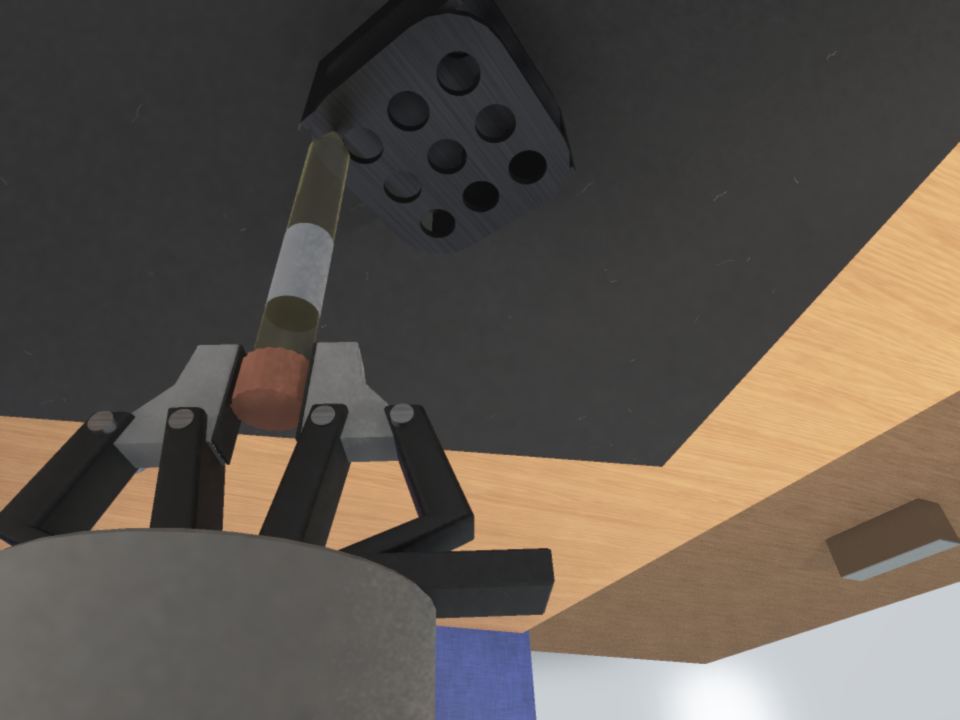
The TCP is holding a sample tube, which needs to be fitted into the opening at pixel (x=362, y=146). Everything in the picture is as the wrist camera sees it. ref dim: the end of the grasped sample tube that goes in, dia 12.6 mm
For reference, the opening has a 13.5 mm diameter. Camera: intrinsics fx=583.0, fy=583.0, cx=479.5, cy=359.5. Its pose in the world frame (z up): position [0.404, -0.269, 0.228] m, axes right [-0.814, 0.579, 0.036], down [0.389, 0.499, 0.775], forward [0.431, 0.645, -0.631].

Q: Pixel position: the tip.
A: (333, 135)

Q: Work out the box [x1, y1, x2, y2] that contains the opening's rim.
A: [342, 127, 383, 164]

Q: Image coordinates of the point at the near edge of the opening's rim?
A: (366, 128)

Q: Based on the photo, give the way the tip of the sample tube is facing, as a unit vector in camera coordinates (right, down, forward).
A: [-0.04, -0.77, 0.63]

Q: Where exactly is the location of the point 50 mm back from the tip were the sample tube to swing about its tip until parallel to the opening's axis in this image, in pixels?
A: (310, 234)

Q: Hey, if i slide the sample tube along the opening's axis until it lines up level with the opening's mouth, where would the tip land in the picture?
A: (334, 132)

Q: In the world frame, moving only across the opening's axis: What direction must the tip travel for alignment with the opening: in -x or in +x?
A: -x

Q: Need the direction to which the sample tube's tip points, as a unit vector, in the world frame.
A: [0.00, 0.00, -1.00]

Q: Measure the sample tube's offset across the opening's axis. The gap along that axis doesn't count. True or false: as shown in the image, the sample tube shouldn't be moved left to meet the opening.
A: True

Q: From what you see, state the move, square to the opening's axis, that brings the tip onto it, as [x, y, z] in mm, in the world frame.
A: [-3.9, 9.1, 0.0]

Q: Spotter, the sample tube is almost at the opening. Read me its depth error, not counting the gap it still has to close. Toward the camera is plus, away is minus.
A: +2.0 mm

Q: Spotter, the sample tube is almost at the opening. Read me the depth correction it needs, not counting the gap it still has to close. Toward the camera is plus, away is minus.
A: -2.0 mm

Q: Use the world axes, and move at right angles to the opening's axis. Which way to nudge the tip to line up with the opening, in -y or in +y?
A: +y
